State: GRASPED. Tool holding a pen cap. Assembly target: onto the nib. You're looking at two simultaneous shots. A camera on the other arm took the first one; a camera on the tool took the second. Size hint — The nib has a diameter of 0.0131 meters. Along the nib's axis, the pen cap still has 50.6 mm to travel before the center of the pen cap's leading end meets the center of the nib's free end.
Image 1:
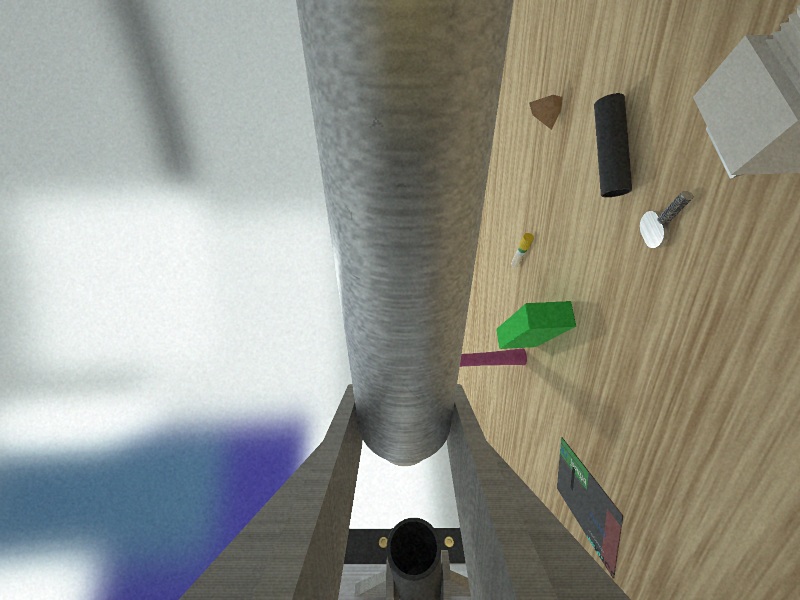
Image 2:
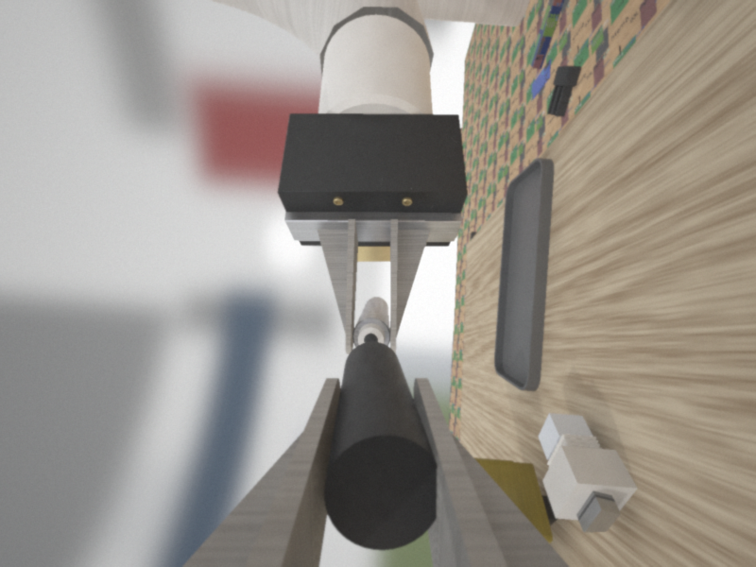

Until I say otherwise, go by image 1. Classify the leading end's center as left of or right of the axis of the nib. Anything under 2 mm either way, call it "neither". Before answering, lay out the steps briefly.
Leading end at [413, 546], nib at [404, 450]
Gap along the axis ≈ 50.6 mm
Pushed straight on, it lands at [417, 467]
Its miss has a component of 12.7 px right
Scale that way ≈ 4.6 px/mm
Offset = 12.7 / 4.6 = 2.8 mm
Answer: right
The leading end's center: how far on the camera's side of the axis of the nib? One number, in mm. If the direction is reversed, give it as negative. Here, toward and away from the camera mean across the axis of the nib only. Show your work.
Image 1: leading end at [413, 546], nib at [404, 450]
Image 2: leading end at [372, 368], nib at [370, 342]
Let g be the gap along the axis, d the offset away from image 1's camera, and s the offset to the right in image 1
s ≈ 2.8 mm
In image 1 it looks 26.9 mm out along the axis: 0.46 g - 0.88 d + 0.03 s = 26.9
In image 2 it looks 7.4 mm out along the axis: 0.23 g + 0.95 d - 0.2 s = 7.4
Solving: g = 50.8 mm, d = -3.9 mm
Answer: +3.9
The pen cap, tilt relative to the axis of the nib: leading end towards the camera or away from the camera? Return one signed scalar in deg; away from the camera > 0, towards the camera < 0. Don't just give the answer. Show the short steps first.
Leading end at [413, 546]
50 mm back along its center line: [419, 589]
If it were straight, that would be at [411, 590]
The difference has a component of 0.6 px away from the camera
At about 3.18 px/mm, that's 0.6 / 3.18 = 0.2 mm
Its back end leans asin(0.2 / 50) = 0° that way
Answer: 0
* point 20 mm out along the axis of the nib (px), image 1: [404, 490]
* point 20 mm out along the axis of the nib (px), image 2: [368, 354]
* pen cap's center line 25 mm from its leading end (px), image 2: [375, 401]
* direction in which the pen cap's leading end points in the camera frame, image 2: [-0.06, -0.06, 1.00]
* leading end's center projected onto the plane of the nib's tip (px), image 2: [376, 334]
